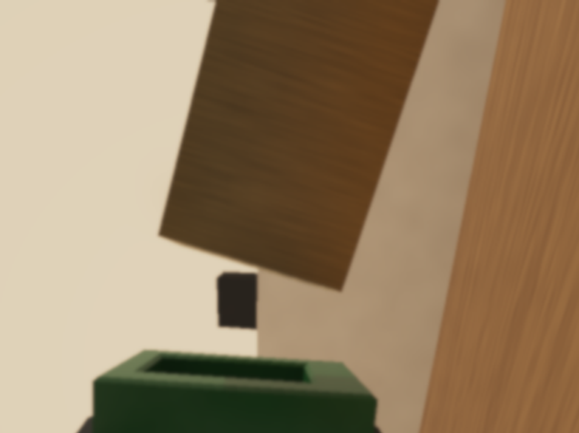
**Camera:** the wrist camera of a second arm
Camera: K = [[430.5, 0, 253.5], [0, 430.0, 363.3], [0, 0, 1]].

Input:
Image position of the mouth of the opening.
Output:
[230, 366]

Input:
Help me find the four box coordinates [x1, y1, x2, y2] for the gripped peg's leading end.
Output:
[157, 235, 341, 292]

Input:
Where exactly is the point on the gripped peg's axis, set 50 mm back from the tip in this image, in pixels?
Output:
[318, 40]

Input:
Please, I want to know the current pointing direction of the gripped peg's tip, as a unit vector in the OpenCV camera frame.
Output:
[-0.29, 0.94, 0.18]

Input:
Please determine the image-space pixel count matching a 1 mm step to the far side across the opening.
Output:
0.8

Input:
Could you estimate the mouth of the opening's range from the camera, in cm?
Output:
11.2 cm

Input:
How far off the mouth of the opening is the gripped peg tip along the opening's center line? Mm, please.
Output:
26 mm

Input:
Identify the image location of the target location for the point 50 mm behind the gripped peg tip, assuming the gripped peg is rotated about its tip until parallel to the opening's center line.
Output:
[266, 29]

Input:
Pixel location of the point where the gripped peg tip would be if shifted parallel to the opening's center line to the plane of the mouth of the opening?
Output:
[245, 371]

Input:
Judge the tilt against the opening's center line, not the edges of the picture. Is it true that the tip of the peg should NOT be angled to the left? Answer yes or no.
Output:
yes

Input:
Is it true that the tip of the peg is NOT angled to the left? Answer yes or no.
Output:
no

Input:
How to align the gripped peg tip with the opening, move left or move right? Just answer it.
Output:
left

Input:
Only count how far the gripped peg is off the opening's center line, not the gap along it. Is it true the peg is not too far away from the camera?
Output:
Yes

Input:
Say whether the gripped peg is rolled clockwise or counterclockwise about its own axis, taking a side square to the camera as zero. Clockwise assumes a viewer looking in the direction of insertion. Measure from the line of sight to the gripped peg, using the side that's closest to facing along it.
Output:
clockwise
